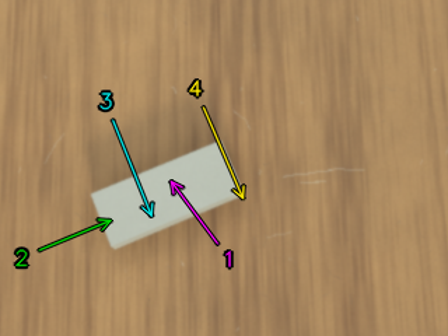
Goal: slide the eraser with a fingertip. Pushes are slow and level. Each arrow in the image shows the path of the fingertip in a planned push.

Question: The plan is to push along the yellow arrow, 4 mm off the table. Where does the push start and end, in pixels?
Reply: From (203, 107) to (242, 198)

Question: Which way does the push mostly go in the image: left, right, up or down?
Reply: down

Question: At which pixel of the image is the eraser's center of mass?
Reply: (167, 195)

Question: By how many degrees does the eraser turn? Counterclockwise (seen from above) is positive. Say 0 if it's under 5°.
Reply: -42
